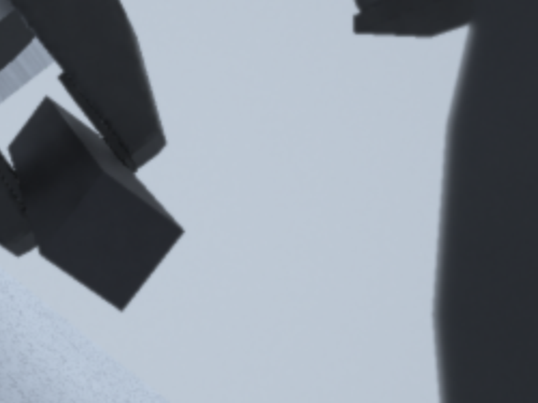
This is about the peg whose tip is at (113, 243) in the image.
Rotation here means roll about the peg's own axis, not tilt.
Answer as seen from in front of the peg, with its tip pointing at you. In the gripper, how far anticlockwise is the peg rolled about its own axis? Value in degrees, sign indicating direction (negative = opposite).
16
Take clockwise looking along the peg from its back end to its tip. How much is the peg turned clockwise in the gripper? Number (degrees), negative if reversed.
16
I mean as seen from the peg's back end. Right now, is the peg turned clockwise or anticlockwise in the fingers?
clockwise
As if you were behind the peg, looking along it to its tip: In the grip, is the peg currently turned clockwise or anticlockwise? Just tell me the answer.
clockwise
